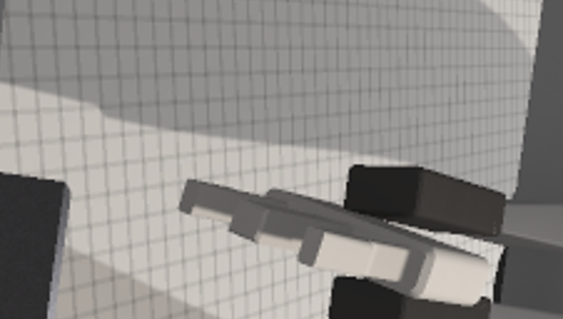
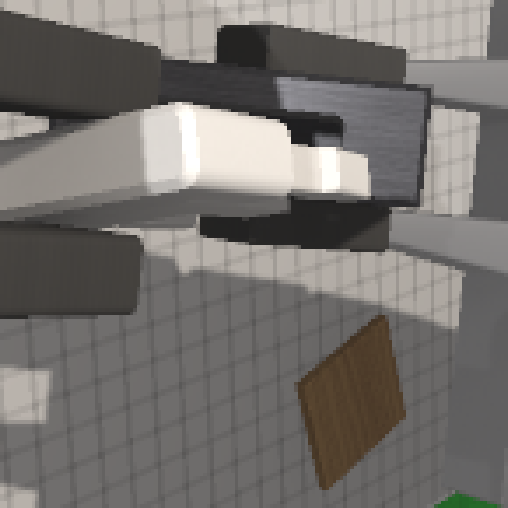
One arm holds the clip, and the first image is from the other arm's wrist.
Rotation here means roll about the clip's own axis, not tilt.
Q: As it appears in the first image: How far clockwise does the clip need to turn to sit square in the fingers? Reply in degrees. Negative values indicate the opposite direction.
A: -13

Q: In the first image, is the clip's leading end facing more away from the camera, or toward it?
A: toward

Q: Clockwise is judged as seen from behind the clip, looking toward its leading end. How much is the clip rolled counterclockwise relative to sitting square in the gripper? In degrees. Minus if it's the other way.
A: +13

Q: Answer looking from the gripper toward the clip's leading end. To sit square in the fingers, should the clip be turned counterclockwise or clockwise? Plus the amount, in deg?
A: clockwise, 13 deg
